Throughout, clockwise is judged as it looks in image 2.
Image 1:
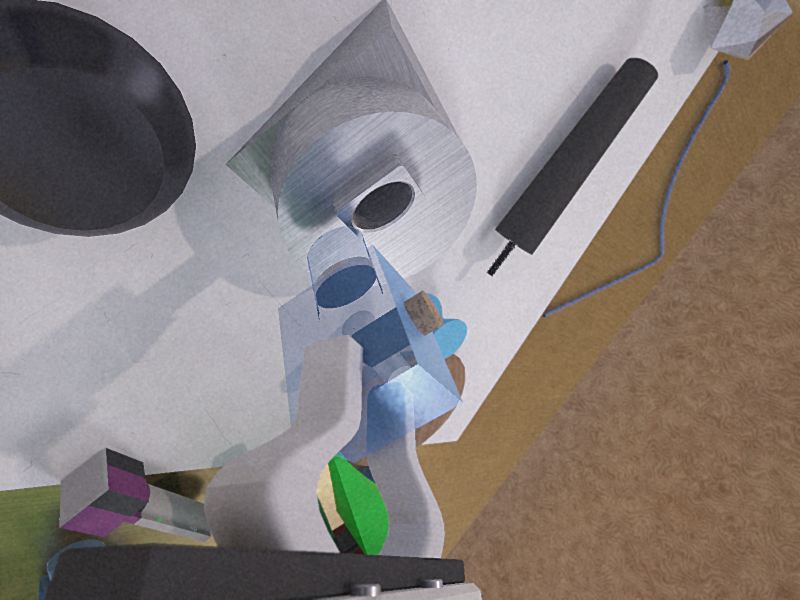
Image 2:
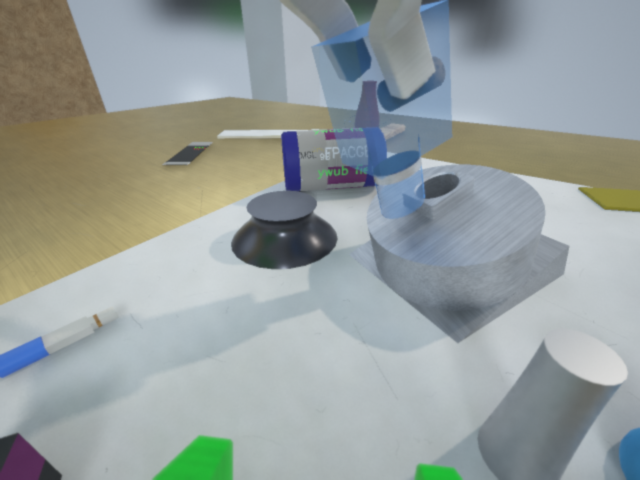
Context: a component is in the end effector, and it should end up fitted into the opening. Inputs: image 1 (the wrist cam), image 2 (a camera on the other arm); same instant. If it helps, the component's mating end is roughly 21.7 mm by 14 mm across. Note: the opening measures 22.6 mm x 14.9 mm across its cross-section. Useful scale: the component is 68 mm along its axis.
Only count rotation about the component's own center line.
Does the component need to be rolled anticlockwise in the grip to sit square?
No
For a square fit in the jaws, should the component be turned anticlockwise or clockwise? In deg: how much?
6 degrees clockwise
